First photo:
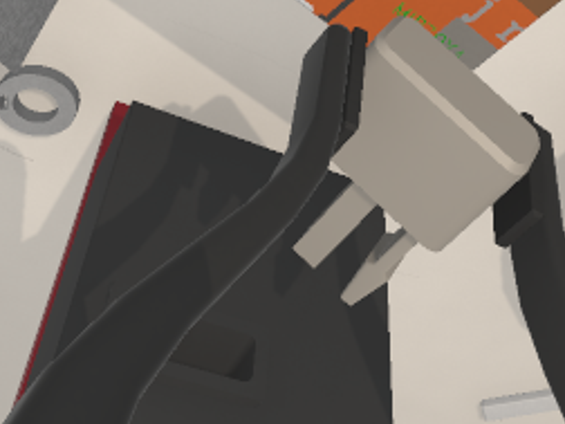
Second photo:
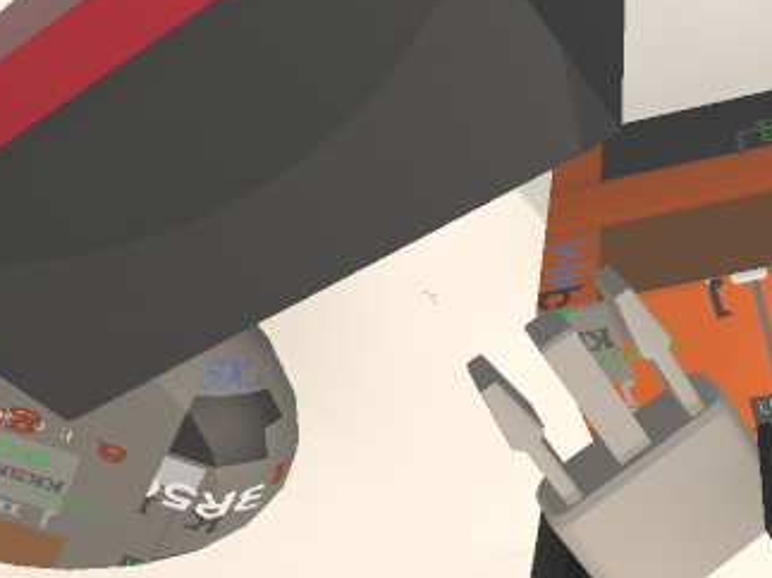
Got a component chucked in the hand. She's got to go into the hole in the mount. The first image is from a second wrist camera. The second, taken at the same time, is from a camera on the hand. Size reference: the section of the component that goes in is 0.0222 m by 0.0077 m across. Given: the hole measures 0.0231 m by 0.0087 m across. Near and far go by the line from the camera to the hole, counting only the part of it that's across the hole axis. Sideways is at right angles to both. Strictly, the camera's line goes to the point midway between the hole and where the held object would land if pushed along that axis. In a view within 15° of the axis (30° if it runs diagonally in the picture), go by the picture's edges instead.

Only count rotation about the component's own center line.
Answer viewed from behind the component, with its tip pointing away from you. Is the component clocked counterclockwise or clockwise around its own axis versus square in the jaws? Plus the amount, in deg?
26 degrees clockwise

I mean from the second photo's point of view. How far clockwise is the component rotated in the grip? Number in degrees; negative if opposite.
-26

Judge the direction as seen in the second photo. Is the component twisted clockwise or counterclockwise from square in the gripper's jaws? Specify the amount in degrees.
26 degrees counterclockwise

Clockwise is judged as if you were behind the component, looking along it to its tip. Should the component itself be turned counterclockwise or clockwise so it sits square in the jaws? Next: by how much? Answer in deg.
26 degrees counterclockwise
